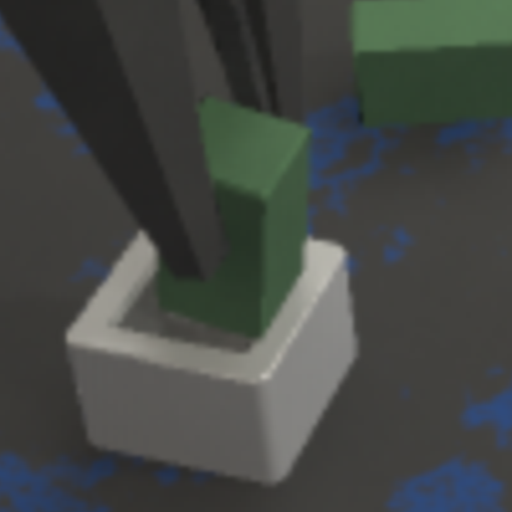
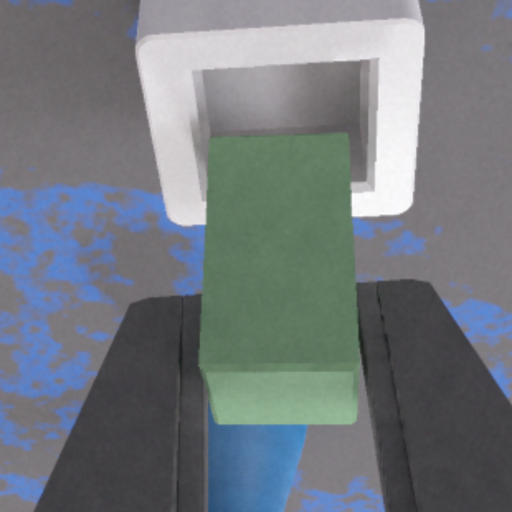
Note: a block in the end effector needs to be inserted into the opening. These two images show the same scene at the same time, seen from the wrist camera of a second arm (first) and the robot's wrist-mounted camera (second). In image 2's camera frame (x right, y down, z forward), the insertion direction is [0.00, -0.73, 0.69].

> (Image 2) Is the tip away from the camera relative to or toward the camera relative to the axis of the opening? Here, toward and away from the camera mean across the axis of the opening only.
Away
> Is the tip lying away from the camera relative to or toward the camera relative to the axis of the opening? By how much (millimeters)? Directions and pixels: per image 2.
Away, 4.2 mm
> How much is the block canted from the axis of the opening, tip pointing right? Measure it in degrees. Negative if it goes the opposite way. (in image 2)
2
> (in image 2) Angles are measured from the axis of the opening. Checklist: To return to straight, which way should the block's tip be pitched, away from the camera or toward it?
The tip should be pitched 9° away from the camera.
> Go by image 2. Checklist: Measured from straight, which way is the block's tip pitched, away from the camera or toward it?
The tip is pitched 9° toward the camera.
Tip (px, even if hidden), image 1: (232, 291)
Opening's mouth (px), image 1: (207, 291)
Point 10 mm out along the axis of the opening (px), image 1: (197, 236)
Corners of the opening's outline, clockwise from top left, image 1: (174, 237), (297, 261), (242, 349), (114, 322)
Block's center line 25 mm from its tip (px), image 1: (234, 158)
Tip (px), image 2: (281, 170)
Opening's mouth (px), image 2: (284, 134)
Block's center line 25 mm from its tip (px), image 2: (282, 376)
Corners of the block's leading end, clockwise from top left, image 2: (215, 136), (342, 132), (341, 201), (226, 204)
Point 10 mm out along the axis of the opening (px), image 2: (287, 200)
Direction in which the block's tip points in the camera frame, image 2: [0.03, -0.83, 0.55]
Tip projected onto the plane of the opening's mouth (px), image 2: (281, 160)
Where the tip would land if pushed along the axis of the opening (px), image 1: (233, 299)
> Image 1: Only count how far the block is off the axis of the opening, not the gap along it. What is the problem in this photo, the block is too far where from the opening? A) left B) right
B
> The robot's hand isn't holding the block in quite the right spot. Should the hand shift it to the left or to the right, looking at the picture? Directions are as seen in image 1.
It should shift it to the left.
